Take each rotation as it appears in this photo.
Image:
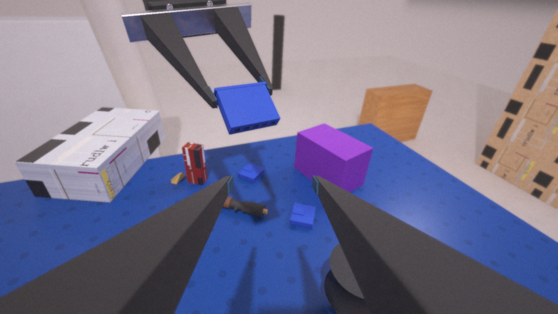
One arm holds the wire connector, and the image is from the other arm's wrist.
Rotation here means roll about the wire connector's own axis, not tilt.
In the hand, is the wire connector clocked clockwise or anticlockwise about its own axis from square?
Clockwise
